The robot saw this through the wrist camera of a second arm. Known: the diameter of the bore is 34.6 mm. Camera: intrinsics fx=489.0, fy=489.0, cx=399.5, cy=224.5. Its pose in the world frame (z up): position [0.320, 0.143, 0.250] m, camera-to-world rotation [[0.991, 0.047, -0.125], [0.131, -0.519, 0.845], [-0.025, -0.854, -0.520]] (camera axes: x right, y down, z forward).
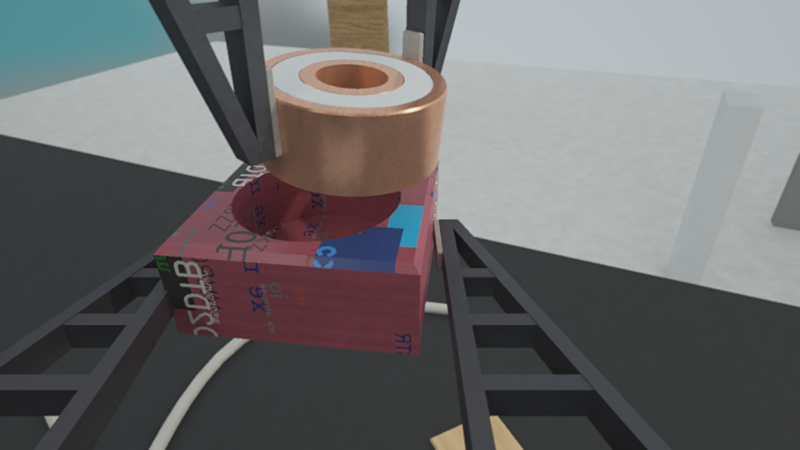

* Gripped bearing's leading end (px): [350, 149]
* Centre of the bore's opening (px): [317, 195]
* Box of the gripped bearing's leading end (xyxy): [259, 114, 437, 196]
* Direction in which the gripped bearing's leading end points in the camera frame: [-0.08, 0.81, 0.58]
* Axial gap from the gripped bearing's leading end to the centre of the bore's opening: 10.5 mm
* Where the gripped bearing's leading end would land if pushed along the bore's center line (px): [353, 197]
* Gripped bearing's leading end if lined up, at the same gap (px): [313, 148]
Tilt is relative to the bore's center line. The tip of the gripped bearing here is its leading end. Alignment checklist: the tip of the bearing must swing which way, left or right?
right
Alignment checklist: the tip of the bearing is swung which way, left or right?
left
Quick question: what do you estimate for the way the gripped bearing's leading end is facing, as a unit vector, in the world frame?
[-0.11, 0.05, -0.99]
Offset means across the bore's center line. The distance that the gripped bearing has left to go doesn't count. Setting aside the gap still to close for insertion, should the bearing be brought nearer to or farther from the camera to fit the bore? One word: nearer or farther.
farther
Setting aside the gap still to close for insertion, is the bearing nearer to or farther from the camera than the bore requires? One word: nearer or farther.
nearer
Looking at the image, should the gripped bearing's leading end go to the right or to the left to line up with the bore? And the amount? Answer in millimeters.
Left, 7.2 mm
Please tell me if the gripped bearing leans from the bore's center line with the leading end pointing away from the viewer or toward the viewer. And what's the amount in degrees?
Away, 5°
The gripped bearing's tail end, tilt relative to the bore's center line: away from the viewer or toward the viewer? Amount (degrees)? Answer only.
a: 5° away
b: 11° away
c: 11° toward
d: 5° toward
d
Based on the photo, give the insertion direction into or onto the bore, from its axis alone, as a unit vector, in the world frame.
[-0.02, 0.00, -1.00]
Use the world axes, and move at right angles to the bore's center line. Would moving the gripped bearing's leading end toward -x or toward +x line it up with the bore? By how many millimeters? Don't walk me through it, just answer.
-x, 7.5 mm
